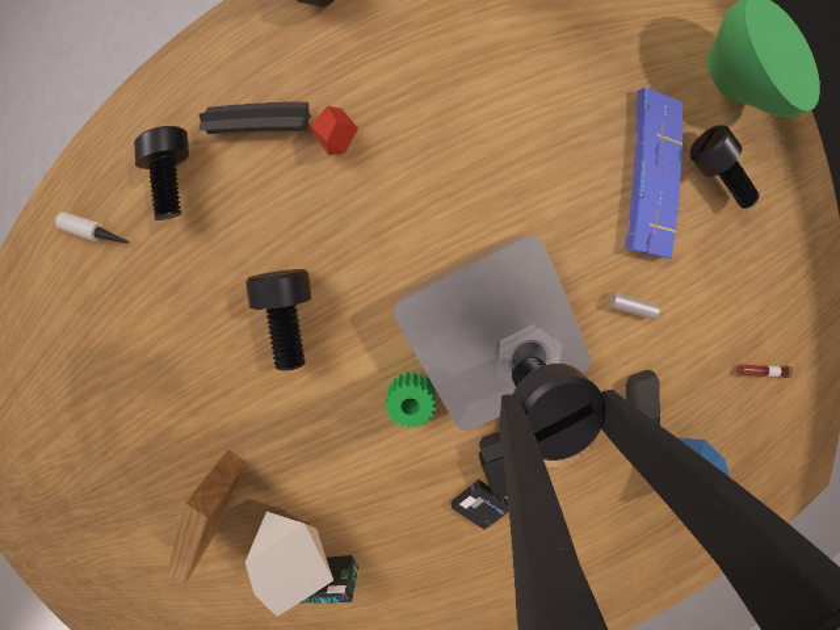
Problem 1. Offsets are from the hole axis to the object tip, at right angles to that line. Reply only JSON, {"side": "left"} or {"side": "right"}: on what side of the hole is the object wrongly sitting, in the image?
{"side": "left"}

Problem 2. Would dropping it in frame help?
No

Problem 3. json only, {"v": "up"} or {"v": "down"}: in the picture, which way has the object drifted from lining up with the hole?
{"v": "down"}
